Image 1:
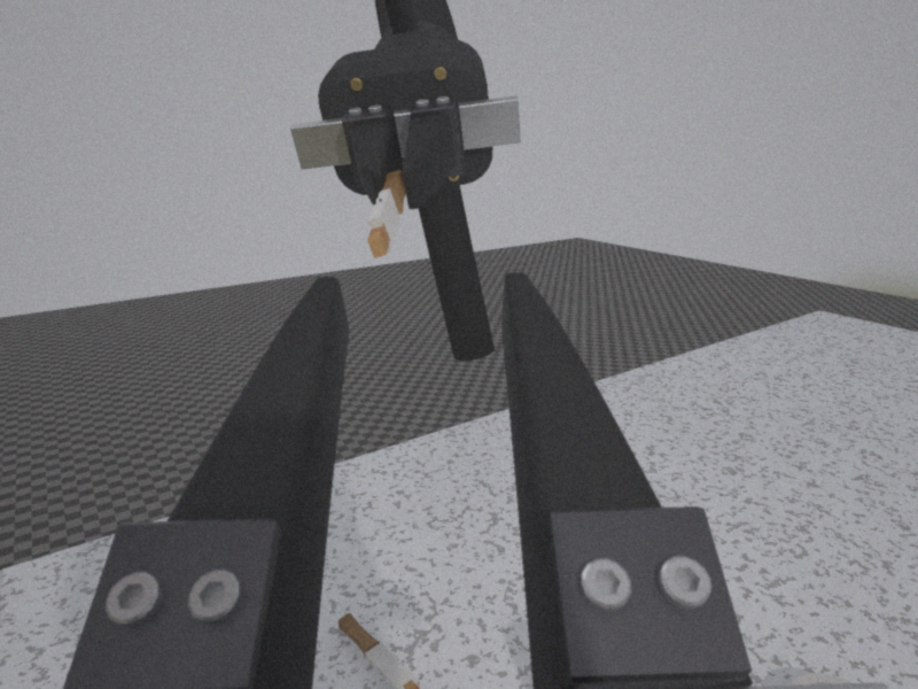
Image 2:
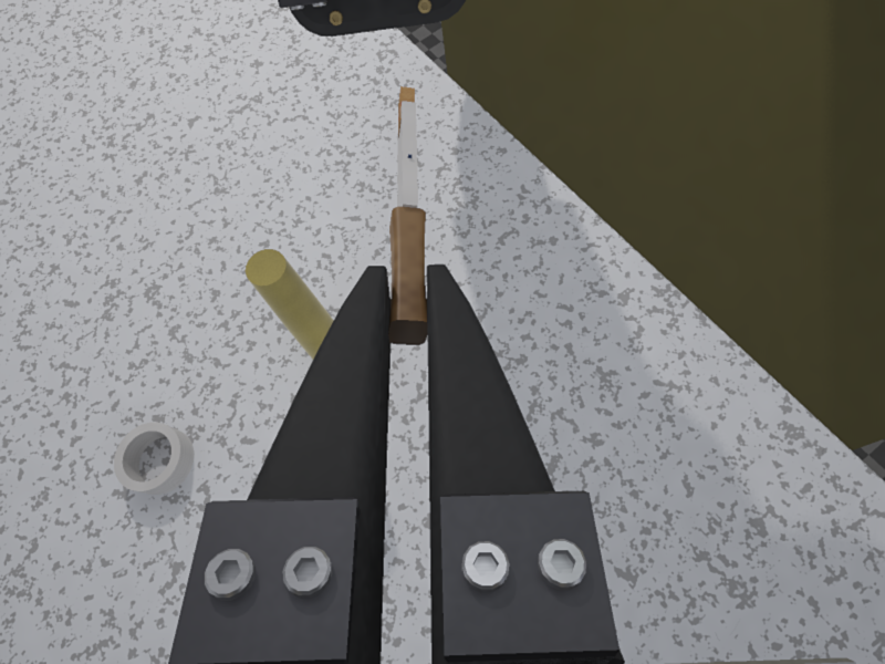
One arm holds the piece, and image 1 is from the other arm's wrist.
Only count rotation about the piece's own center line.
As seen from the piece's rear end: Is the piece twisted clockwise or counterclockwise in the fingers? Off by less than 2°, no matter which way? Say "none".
Clockwise
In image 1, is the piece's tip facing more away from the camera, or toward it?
Toward
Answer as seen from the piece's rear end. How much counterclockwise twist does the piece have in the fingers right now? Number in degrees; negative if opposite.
-10
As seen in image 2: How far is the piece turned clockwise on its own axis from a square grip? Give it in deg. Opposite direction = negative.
10
